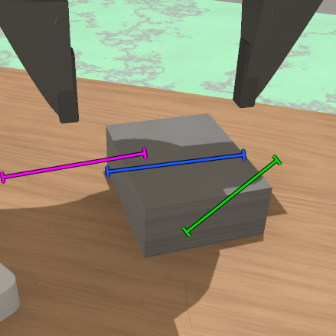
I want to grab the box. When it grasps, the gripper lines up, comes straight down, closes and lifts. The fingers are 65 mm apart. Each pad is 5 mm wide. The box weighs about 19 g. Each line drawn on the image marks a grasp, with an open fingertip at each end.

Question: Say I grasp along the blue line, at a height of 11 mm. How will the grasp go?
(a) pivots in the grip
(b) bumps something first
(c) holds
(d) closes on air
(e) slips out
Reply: c
